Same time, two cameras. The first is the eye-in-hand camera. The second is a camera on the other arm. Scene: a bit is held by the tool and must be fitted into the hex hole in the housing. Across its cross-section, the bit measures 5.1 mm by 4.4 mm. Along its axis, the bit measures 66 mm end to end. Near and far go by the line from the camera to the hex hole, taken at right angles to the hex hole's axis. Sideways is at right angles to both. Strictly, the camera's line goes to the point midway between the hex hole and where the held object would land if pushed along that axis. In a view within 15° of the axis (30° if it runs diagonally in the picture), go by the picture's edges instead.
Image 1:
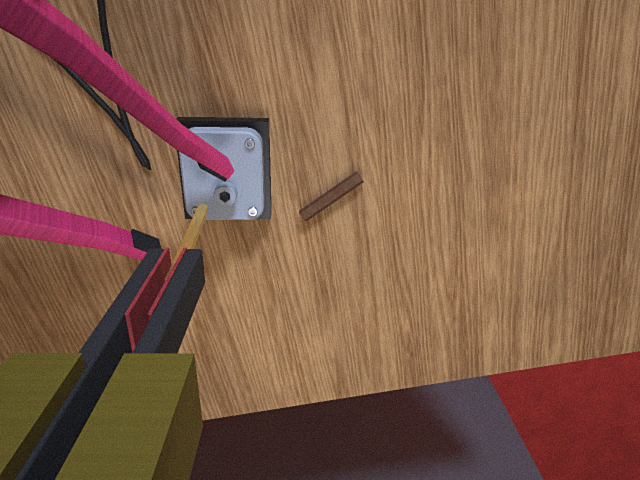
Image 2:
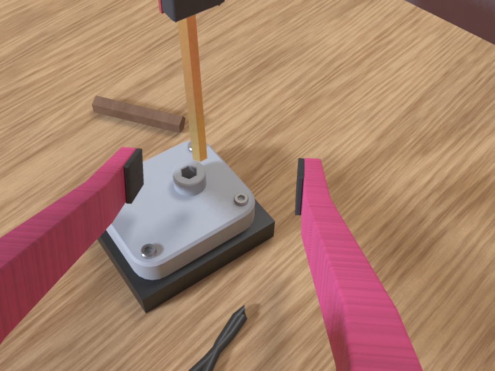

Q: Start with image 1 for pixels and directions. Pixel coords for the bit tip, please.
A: (203, 208)

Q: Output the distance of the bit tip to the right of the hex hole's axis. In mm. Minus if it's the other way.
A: -6.8

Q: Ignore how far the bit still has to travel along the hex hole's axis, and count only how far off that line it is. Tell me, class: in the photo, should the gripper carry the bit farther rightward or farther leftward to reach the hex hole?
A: It should carry it farther rightward.

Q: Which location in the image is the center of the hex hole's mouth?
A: (224, 196)

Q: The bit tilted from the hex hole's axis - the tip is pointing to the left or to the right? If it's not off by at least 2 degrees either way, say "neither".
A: neither

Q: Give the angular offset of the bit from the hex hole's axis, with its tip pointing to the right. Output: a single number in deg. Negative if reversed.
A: -1

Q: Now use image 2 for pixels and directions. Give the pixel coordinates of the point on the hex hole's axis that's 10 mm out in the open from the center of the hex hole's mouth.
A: (186, 152)

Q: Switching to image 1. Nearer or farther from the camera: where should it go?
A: nearer

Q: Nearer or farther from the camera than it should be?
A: farther

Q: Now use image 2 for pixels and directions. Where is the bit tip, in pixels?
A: (199, 156)

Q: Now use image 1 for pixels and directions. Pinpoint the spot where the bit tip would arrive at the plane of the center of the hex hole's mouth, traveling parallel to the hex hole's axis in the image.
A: (208, 197)

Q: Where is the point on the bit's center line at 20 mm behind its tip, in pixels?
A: (195, 226)

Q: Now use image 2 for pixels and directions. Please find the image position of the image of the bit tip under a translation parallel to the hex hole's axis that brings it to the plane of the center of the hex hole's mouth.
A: (202, 186)

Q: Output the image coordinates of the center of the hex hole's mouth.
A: (188, 171)

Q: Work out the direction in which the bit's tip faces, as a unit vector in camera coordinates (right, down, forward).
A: [0.00, 0.64, 0.77]

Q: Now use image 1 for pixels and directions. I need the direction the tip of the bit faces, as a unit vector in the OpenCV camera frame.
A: [-0.07, -0.44, 0.90]

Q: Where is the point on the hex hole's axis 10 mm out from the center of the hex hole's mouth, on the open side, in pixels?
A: (221, 204)

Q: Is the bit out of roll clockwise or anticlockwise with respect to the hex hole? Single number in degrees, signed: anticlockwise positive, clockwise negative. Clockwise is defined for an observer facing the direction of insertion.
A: 0

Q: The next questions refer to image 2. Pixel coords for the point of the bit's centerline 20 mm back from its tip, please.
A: (195, 108)

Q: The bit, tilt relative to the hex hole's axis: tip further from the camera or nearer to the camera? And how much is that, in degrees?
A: 1 degree nearer

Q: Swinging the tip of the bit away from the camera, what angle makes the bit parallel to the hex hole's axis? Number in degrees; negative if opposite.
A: +1
